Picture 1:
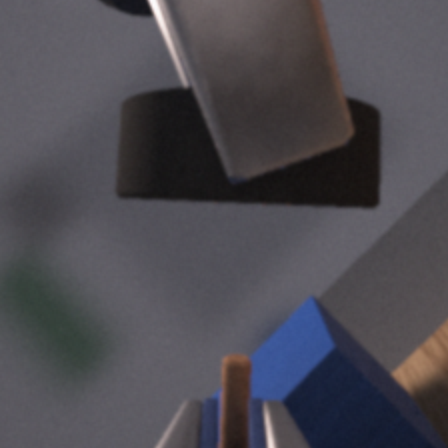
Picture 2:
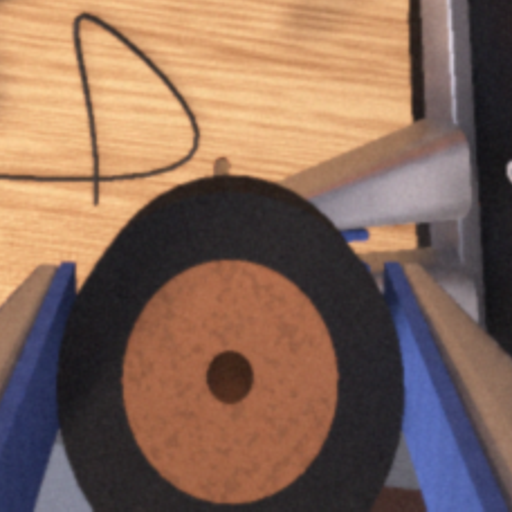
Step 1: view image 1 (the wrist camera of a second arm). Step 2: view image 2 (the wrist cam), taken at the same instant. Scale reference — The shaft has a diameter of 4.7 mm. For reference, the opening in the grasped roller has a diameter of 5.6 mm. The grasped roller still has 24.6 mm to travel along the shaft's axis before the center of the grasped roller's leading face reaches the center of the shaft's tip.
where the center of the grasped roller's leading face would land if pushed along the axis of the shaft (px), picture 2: (229, 267)
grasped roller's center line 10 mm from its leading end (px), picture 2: (229, 359)
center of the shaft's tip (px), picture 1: (237, 357)
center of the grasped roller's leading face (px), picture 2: (229, 324)

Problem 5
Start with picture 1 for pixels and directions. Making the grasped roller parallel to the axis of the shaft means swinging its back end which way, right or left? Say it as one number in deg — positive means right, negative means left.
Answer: 0
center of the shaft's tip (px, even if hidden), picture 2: (213, 269)

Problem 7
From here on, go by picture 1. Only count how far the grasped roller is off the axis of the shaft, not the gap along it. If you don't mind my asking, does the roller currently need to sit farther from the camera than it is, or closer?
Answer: farther
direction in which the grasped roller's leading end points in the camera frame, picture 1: [-0.04, 0.99, -0.11]

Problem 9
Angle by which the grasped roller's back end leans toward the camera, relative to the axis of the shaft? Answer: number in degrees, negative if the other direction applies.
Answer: 0

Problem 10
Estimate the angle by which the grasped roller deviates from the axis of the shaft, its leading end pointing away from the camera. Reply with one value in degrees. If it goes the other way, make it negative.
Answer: 0
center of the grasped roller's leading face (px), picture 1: (246, 203)
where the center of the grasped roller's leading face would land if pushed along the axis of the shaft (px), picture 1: (240, 364)
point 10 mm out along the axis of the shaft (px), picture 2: (211, 289)
